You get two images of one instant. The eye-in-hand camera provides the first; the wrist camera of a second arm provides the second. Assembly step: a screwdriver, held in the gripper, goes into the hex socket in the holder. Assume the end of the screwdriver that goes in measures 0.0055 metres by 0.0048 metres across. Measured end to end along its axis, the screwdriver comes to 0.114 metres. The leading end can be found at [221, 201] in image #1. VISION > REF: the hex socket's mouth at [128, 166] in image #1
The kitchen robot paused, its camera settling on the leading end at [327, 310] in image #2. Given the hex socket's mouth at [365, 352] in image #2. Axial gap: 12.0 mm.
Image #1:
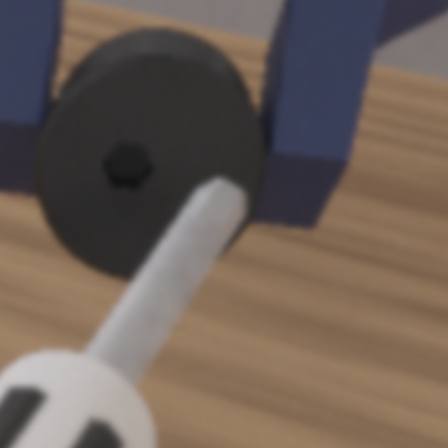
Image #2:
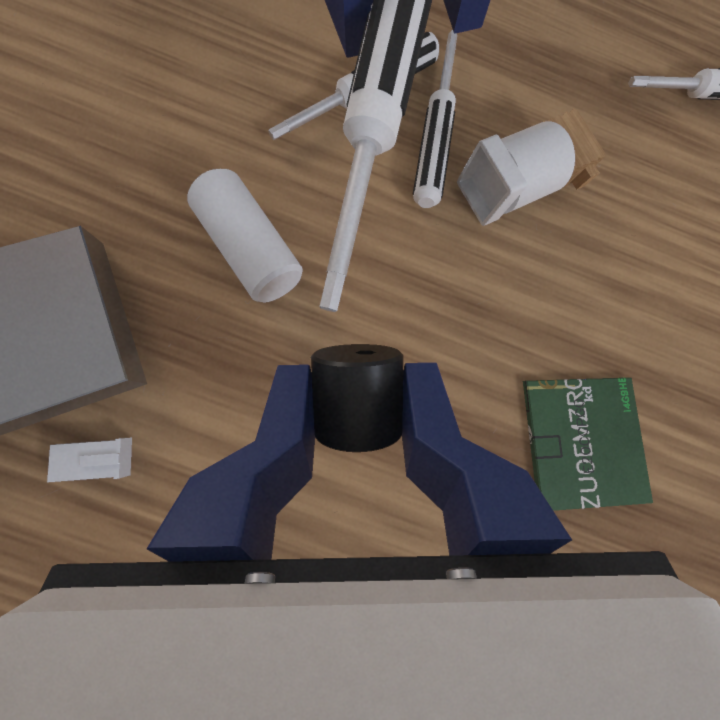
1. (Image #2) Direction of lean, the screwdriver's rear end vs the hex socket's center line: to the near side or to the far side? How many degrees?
Far side, 12 degrees

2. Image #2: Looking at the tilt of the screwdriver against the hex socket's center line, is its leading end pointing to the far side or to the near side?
Near side

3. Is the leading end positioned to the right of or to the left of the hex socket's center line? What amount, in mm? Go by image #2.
Left, 10.2 mm

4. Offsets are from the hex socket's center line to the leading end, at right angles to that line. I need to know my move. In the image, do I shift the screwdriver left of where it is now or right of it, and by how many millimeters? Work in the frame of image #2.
Right of it, 10.2 mm

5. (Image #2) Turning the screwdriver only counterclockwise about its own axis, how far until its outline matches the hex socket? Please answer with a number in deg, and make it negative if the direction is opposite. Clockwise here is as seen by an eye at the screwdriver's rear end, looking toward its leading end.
22

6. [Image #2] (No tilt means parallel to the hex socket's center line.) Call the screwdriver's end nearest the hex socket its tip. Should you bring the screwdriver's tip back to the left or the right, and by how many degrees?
The right, 15°

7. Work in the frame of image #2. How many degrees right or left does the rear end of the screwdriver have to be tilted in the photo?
15° left.
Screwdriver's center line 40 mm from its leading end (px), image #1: [102, 381]
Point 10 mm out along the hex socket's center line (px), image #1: [125, 185]
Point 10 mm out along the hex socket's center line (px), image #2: [365, 316]
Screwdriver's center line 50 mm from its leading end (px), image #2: [370, 129]
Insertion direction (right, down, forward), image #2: [0.01, 0.97, 0.23]
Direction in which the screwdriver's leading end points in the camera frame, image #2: [-0.23, 0.97, 0.02]
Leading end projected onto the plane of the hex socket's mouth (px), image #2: [329, 353]
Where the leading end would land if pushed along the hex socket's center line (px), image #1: [218, 177]
